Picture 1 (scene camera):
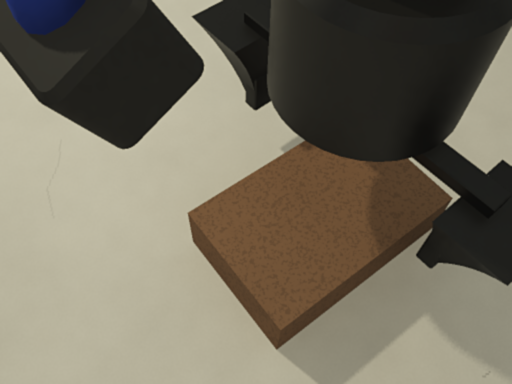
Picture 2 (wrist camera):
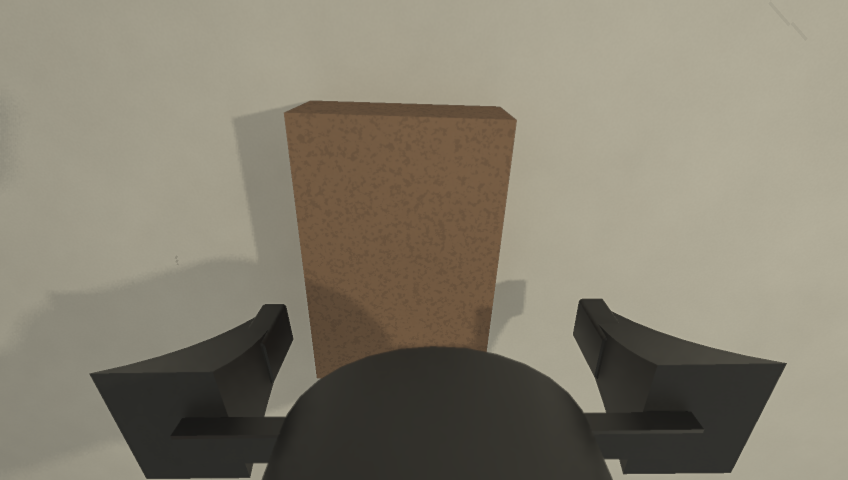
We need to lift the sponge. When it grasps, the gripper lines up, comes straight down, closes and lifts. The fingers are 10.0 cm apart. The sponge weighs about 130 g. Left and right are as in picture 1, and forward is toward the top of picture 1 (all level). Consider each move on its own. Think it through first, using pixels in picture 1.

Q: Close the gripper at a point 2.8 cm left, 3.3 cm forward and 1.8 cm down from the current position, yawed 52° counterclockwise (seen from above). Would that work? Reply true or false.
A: Open fingertips: (177, 136) and (370, 131)
Their height above the table: 0.6 cm
Way in: clear.
The fingers overlap it by 2.1 cm from their tips.
They only catch its edge, so the first finger pushes it aside.
Answer: false

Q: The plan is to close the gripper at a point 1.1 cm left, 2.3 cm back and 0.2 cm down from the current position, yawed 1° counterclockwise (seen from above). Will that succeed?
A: Open fingertips: (242, 143) and (409, 296)
Their height above the table: 2.2 cm
Way in: clear.
The fingers overlap it by 0.5 cm from their tips.
Width at the pads: 6.2 cm
Once gripped, the pads press on it head-on.
Weight: about 130 g
Center of mass: (318, 220), 0.1 cm horizontally from the middle of where it's gripped
The pads can hold that.
Answer: Yes

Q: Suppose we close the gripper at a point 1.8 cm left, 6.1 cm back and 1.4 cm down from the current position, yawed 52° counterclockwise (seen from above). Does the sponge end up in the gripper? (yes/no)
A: Open fingertips: (181, 314) and (423, 304)
Their height above the table: 0.9 cm
Way in: clear.
The fingers overlap it by 1.7 cm from their tips.
They meet a corner or a slope.
That's too steep for friction to hold.
Answer: no

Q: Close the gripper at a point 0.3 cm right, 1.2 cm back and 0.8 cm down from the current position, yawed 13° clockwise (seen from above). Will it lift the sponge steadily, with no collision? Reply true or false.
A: Open fingertips: (292, 124) and (413, 294)
Their height above the table: 1.5 cm
Way in: clear.
The fingers overlap it by 1.1 cm from their tips.
Width at the pads: 6.4 cm
Once gripped, the pads press on it about 10° from head-on.
Weight: about 130 g
Center of mass: (318, 220), 1.6 cm horizontally from the middle of where it's gripped
The pads can hold that.
Answer: true

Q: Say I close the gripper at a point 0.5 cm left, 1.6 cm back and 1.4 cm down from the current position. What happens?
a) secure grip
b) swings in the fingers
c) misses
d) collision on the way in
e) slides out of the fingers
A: Open fingertips: (256, 147) and (411, 293)
Their height above the table: 0.9 cm
Way in: clear.
The fingers overlap it by 1.7 cm from their tips.
Width at the pads: 6.2 cm
Once gripped, the pads press on it head-on.
Weight: about 130 g
Center of mass: (318, 220), 0.8 cm horizontally from the middle of where it's gripped
The pads can hold that.
Answer: a

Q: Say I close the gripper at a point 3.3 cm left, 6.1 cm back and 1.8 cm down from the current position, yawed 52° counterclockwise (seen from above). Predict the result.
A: Open fingertips: (147, 315) and (387, 305)
Their height above the table: 0.6 cm
Way in: clear.
The fingers overlap it by 2.1 cm from their tips.
They meet a corner or a slope.
That's too steep for friction to hold.
Answer: It slips out as the fingers close.

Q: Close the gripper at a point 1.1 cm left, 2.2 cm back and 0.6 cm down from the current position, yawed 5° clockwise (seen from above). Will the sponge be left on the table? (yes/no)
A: Open fingertips: (252, 142) and (396, 306)
Their height above the table: 1.7 cm
Way in: clear.
The fingers overlap it by 0.9 cm from their tips.
Width at the pads: 6.2 cm
Once gripped, the pads press on it head-on.
Weight: about 130 g
Center of mass: (318, 220), 0.1 cm horizontally from the middle of where it's gripped
The pads can hold that.
Answer: no

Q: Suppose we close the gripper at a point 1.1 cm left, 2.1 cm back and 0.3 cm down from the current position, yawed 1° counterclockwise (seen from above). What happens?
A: Open fingertips: (244, 141) and (409, 292)
Their height above the table: 2.1 cm
Way in: clear.
The fingers overlap it by 0.6 cm from their tips.
Width at the pads: 6.2 cm
Once gripped, the pads press on it about 5° from head-on.
Weight: about 130 g
Center of mass: (318, 220), 0.1 cm horizontally from the middle of where it's gripped
The pads can hold that.
Answer: It's held firmly, and lifts cleanly.
